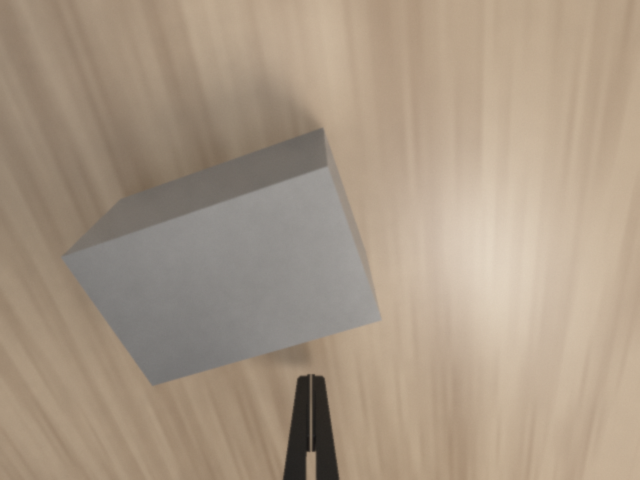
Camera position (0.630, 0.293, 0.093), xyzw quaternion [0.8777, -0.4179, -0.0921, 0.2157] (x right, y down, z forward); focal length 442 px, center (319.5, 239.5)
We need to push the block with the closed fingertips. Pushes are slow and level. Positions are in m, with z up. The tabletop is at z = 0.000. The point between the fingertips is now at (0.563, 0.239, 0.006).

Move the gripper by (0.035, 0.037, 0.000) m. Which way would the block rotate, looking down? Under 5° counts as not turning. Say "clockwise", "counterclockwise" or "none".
counterclockwise
